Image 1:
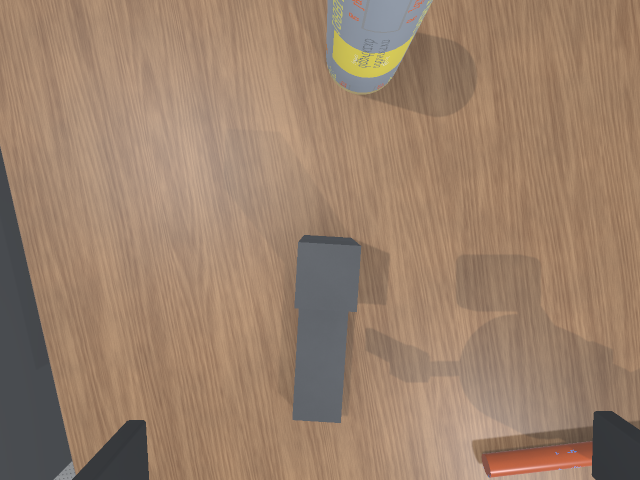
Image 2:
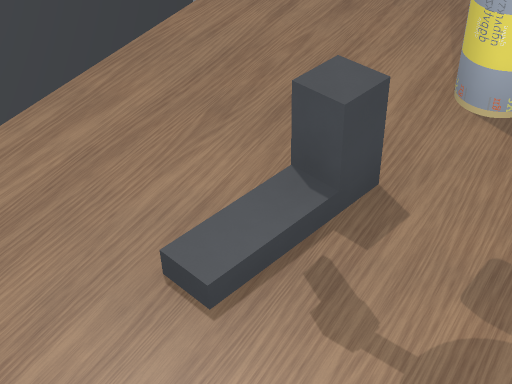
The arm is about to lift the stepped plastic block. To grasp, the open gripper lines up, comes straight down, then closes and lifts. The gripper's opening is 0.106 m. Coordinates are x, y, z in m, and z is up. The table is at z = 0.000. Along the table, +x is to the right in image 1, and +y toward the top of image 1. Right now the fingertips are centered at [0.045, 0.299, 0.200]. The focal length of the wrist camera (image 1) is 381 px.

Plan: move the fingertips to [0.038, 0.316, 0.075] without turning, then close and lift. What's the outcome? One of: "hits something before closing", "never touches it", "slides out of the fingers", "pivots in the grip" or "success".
never touches it
